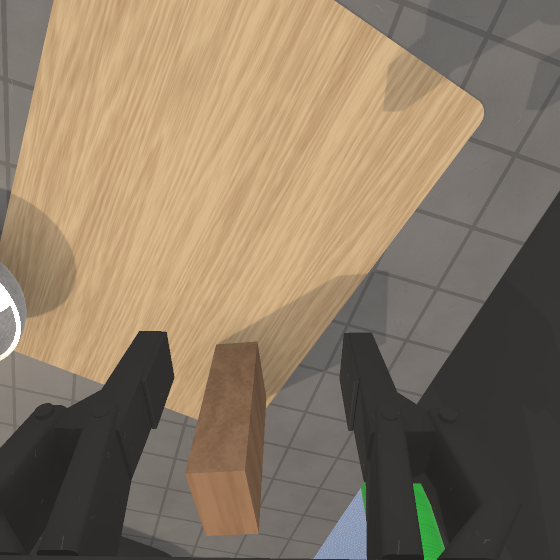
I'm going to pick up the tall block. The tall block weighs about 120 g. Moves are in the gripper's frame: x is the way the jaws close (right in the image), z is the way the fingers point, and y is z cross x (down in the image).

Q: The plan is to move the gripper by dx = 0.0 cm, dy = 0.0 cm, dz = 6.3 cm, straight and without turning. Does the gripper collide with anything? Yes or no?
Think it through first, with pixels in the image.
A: Path of the gripper's tip: (256, 355) to (264, 273)
Height above the table: 12.8 cm to 6.5 cm
Nothing is in the way.
Answer: No
